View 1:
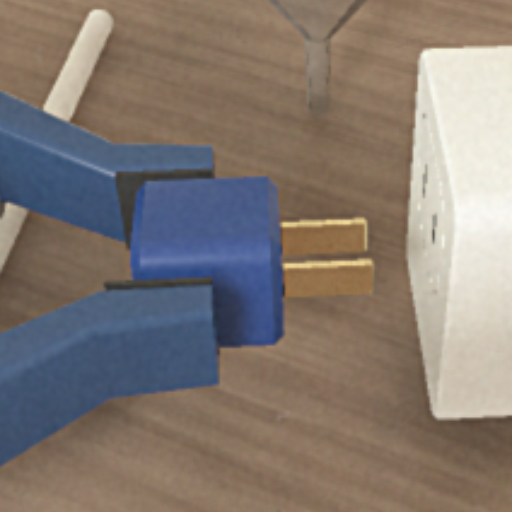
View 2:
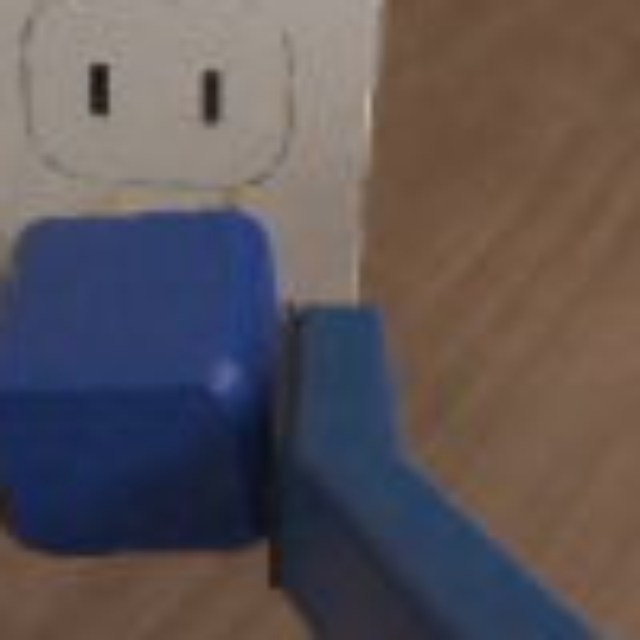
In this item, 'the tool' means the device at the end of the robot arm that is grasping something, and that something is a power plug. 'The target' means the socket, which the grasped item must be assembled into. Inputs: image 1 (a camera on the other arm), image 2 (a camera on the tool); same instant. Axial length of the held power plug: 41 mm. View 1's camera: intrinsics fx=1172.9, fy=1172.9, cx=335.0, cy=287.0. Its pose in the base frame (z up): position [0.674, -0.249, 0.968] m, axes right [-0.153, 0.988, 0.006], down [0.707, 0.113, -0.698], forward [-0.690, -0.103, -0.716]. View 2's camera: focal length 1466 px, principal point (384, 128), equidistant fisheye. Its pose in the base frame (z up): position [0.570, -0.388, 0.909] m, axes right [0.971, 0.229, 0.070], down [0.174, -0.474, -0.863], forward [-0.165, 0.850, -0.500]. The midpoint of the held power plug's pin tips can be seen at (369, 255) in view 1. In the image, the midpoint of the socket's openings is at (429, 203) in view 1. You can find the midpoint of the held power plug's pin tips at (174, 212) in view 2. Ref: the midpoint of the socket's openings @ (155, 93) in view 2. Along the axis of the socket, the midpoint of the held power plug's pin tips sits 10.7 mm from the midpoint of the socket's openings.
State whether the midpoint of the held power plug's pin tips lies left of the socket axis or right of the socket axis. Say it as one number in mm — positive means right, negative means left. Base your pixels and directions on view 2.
5.4
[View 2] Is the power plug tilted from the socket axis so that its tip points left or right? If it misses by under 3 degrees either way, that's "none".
none
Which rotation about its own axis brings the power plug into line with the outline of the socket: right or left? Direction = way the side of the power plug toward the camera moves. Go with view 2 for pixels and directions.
right
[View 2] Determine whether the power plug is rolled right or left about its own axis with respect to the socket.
left
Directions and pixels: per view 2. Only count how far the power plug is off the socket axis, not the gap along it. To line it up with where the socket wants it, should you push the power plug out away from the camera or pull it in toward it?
Pull in
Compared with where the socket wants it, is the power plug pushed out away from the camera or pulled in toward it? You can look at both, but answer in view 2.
Pushed out
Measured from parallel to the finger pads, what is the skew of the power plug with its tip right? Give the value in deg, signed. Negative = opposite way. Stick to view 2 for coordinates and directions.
0
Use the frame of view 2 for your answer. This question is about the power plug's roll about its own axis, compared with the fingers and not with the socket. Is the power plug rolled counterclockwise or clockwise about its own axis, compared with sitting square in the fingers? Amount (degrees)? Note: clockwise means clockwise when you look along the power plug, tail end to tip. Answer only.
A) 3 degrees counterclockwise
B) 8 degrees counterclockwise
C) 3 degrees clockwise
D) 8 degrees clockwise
B
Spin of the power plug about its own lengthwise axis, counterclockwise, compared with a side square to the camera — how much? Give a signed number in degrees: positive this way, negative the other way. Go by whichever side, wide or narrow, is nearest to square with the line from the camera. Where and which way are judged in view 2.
20
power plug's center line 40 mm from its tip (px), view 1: (145, 265)
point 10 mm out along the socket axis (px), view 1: (372, 206)
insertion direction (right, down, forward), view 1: [1.00, -0.05, 0.05]
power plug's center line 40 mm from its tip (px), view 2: (117, 468)
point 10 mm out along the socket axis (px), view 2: (141, 139)
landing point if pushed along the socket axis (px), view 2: (186, 161)
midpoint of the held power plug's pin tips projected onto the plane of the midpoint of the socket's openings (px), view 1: (428, 252)
